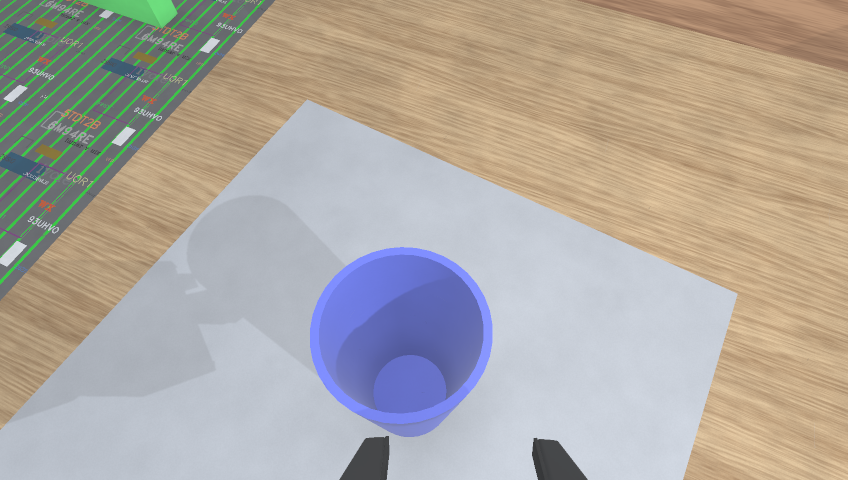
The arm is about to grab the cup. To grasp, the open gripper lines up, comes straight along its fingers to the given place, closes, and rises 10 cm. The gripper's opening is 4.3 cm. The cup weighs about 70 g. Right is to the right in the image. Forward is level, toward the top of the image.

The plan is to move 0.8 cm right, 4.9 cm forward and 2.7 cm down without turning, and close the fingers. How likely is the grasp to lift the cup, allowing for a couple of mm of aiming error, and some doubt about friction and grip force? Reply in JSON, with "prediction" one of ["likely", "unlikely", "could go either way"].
{"prediction": "likely"}

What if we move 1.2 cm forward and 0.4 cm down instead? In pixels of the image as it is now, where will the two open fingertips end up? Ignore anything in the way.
(391, 406) and (526, 408)
